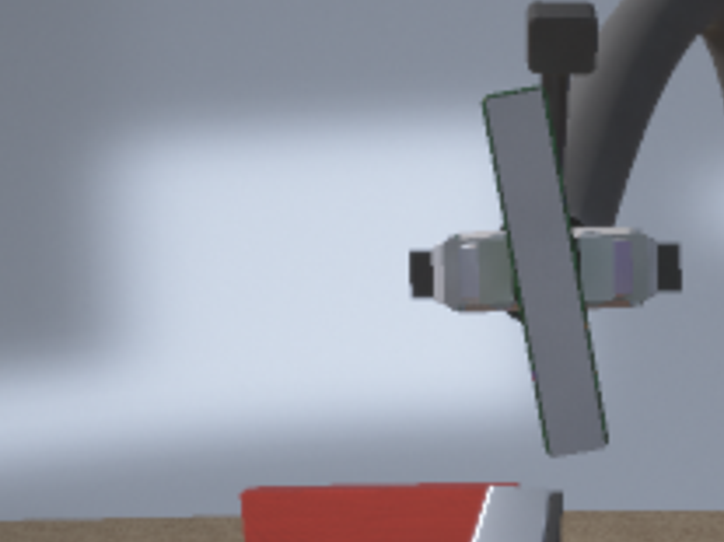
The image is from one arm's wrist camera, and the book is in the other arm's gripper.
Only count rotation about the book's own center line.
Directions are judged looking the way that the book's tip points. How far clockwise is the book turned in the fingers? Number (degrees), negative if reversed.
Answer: 8
